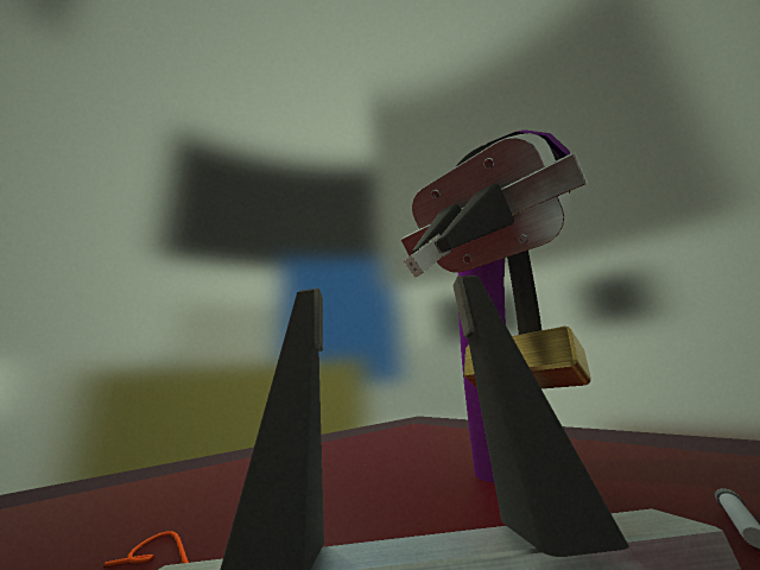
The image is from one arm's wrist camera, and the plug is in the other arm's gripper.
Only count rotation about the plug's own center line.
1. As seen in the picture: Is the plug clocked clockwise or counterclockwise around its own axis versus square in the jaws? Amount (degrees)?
counterclockwise, 9.9°
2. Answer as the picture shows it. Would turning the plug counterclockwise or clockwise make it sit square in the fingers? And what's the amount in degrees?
clockwise, 9.9°
